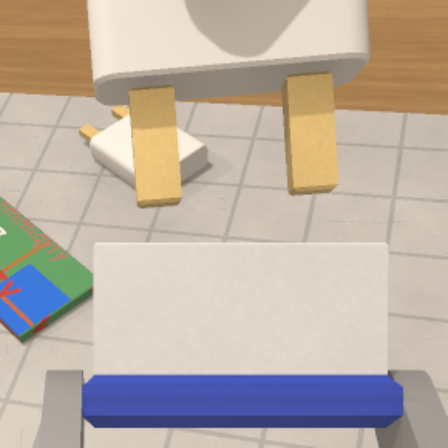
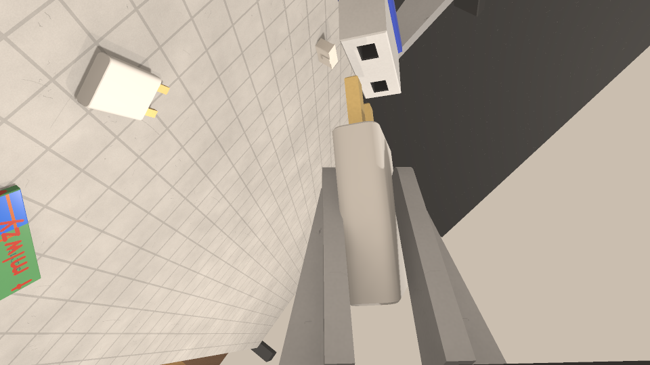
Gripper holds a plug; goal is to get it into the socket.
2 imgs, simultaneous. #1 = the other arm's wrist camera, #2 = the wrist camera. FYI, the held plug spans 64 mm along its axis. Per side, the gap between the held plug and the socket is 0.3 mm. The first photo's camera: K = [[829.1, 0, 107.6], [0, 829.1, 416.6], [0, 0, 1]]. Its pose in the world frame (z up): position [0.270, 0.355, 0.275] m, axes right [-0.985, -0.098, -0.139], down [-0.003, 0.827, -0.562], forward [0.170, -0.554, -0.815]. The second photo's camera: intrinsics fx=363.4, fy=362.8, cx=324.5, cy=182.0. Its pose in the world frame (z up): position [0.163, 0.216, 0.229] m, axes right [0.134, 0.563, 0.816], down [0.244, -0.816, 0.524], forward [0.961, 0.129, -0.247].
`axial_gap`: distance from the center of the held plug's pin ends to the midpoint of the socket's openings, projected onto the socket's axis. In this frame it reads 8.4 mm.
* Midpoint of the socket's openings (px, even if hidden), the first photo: [232, 251]
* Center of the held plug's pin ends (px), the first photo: [236, 198]
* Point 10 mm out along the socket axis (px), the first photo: [233, 177]
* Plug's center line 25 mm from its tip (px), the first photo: [223, 19]
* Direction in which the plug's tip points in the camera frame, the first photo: [0.08, 0.99, 0.07]
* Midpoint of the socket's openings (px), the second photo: [374, 70]
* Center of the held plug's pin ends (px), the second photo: [359, 94]
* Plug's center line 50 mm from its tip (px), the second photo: [376, 248]
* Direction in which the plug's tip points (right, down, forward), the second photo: [-0.08, -0.98, 0.19]
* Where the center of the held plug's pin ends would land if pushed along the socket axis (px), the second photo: [358, 71]
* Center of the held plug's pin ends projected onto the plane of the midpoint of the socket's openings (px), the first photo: [235, 257]

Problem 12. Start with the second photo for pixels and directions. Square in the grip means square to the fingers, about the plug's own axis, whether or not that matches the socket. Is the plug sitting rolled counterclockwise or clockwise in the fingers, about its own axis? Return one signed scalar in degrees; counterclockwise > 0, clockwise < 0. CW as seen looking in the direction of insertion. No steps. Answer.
+18

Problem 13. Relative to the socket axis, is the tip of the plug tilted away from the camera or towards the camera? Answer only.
Towards

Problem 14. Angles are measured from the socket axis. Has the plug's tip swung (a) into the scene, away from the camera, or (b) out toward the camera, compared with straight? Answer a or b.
b

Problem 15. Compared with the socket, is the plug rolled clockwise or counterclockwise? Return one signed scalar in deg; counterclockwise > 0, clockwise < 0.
-1

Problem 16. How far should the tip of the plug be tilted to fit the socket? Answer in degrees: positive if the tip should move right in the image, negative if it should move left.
+4°

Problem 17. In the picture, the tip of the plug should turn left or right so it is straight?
right

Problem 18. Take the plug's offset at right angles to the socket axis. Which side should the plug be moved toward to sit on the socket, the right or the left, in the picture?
right
